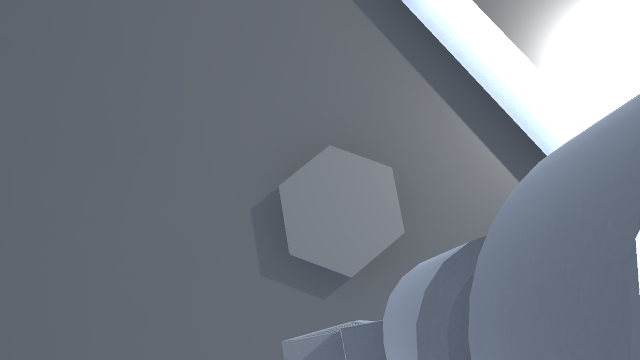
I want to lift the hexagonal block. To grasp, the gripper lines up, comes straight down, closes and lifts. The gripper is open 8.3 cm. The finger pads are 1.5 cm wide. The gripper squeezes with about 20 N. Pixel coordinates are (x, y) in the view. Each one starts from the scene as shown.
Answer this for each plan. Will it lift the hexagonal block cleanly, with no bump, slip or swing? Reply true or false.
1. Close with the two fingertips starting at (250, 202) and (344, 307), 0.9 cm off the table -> false
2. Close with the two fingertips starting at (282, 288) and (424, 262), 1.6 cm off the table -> false
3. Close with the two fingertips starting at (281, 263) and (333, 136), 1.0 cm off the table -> true
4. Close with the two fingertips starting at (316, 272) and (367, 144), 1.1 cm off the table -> true
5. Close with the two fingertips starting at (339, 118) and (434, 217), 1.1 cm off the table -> false
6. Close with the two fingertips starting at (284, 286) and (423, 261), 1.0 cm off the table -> false
